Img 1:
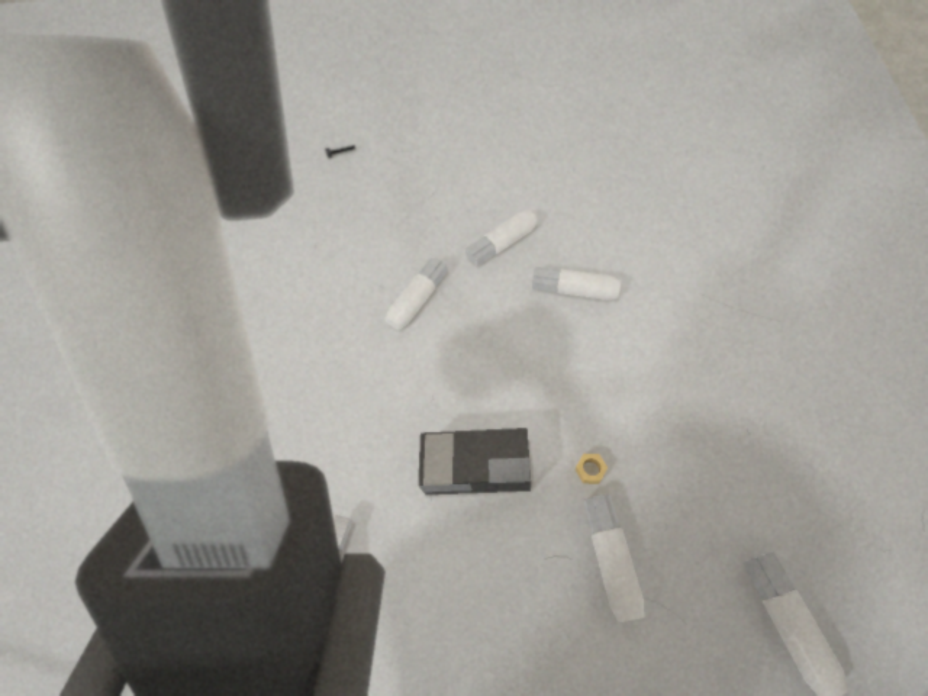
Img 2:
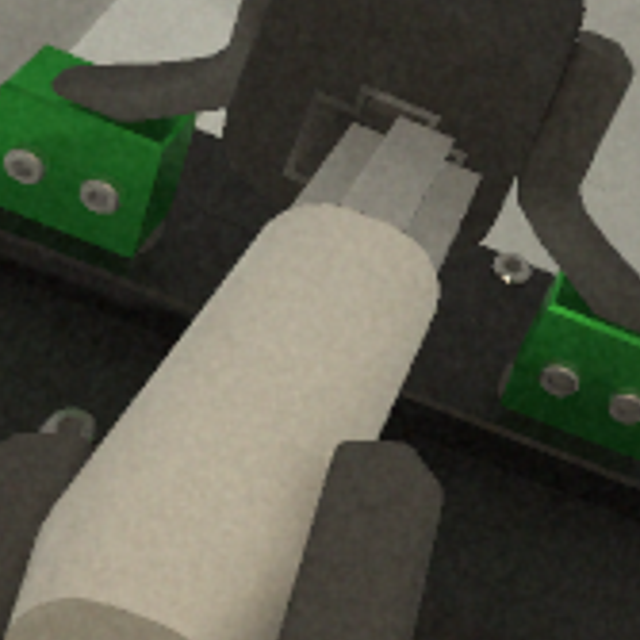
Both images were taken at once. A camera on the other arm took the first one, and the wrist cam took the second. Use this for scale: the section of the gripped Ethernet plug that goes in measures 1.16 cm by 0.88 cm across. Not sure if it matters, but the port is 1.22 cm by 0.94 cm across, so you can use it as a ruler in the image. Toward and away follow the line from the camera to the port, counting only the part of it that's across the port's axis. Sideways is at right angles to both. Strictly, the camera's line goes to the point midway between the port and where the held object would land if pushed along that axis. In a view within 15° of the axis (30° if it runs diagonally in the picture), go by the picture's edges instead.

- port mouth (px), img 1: [205, 544]
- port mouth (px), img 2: [374, 164]
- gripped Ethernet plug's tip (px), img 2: [405, 179]
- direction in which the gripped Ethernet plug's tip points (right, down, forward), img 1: [0.00, 0.88, 0.47]
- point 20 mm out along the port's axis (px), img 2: [286, 295]
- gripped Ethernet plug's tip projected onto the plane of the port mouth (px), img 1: [230, 545]
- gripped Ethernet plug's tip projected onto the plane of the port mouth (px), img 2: [405, 178]
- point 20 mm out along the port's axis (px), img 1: [155, 398]
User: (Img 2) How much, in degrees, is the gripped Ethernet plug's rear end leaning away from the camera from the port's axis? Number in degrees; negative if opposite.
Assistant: +1
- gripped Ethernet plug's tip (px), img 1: [230, 544]
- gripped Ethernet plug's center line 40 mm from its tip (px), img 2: [195, 531]
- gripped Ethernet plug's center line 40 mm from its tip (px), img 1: [109, 185]
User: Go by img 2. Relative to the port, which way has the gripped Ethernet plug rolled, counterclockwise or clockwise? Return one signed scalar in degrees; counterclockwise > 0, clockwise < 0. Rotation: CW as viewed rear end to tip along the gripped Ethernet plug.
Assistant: 0
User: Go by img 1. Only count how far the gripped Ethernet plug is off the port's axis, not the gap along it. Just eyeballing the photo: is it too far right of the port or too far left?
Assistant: It's too far right.
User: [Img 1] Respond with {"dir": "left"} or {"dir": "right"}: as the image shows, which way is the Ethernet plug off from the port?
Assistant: {"dir": "right"}
